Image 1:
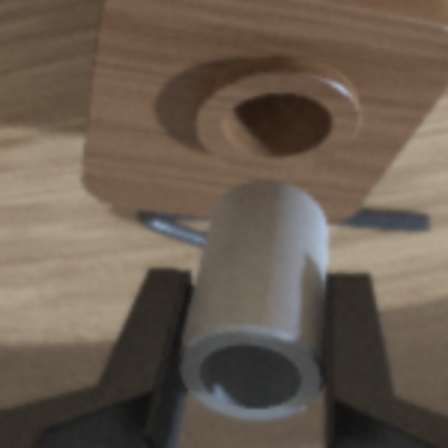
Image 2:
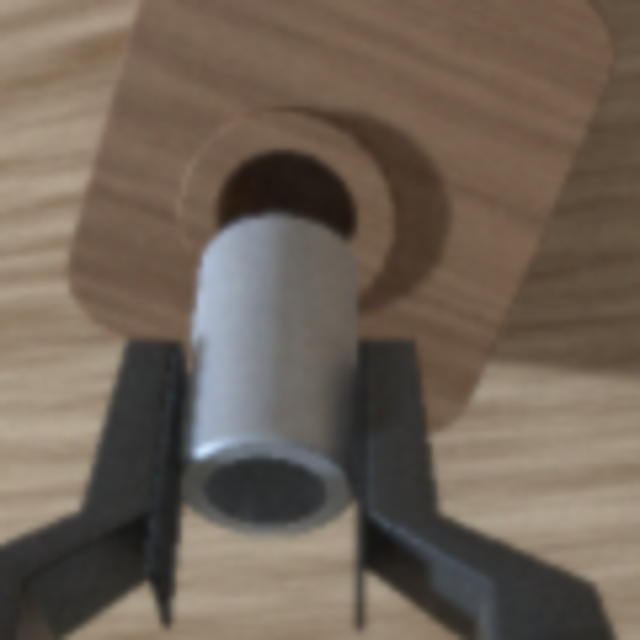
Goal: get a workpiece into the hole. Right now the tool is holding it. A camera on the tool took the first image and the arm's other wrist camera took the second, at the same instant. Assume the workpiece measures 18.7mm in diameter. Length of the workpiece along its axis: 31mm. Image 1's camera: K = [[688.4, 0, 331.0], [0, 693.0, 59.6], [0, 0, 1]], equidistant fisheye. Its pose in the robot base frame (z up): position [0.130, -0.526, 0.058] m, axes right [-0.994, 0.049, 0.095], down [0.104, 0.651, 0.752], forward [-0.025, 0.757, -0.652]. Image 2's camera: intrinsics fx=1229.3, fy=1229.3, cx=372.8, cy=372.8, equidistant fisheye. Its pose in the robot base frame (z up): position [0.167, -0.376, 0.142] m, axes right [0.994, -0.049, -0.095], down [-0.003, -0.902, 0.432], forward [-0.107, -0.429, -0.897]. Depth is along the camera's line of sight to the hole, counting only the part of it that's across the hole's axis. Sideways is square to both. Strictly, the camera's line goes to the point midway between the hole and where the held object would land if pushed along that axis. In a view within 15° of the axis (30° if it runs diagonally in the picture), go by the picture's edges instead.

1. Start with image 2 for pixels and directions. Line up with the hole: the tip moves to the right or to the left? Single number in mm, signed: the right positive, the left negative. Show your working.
Tip at (280, 273), hole at (285, 219)
Gap along the axis ≈ 19.9 mm
Pushed straight in, it lands at (304, 220)
Its miss has a component of 17.4 px to the right
Scale that way ≈ 7.45 px/mm
Offset = 17.4 / 7.45 = 2.3 mm
Answer: -2.3
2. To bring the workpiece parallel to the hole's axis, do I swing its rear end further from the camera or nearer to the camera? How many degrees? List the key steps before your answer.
Tip at (280, 273)
30 mm back along its center line: (266, 482)
If it were straight, that would be at (229, 384)
The difference has a component of 88.8 px further from the camera
At about 8.56 px/mm, that's 88.8 / 8.56 = 10.4 mm
Its rear end leans asin(10.4 / 30) = 20° that way, so its tip points nearer to the camera
Answer: Nearer, 20 degrees
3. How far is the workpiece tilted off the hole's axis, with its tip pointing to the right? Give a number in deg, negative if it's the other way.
-15
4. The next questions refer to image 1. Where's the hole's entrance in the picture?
(277, 127)
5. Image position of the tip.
(268, 228)
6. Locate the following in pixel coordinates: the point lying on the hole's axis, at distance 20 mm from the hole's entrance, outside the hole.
(284, 228)
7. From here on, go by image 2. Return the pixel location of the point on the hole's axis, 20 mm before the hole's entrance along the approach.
(258, 272)
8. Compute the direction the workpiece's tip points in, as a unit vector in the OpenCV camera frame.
[0.00, -0.78, 0.63]
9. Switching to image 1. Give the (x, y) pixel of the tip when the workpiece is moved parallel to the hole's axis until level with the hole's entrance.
(263, 128)
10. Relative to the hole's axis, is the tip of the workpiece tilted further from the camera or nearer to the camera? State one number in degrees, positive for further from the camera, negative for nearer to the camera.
25
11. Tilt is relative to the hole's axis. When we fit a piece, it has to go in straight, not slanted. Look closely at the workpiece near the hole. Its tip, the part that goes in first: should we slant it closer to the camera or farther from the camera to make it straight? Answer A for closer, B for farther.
A
